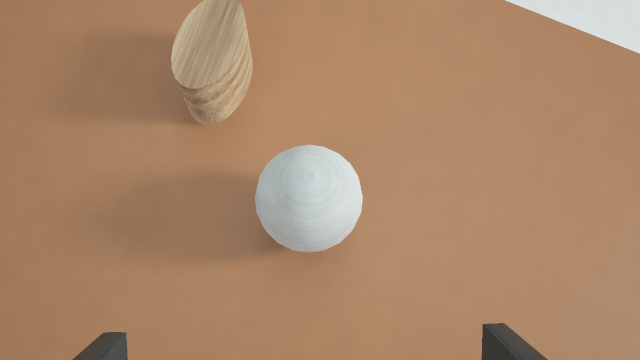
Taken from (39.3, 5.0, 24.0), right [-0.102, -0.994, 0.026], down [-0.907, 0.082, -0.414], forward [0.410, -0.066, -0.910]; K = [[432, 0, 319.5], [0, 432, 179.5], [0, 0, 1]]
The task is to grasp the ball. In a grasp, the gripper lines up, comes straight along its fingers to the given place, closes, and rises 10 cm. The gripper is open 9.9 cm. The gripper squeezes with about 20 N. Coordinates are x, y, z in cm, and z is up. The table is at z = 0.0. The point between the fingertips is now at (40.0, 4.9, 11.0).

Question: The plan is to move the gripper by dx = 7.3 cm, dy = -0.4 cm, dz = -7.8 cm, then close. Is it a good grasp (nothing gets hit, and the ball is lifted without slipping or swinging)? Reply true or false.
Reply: true

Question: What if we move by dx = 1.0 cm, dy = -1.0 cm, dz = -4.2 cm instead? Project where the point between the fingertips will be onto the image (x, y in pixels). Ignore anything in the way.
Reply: (332, 326)

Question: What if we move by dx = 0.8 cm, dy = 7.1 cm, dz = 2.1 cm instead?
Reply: (1, 342)

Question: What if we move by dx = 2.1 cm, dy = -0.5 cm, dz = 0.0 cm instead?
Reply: (316, 272)

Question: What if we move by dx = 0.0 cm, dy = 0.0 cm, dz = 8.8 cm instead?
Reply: (306, 297)

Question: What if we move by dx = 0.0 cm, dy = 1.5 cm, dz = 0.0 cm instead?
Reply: (252, 355)

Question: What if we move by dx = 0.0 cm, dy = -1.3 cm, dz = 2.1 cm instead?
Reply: (360, 339)

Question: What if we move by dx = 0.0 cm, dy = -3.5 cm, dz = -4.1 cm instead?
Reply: (401, 345)
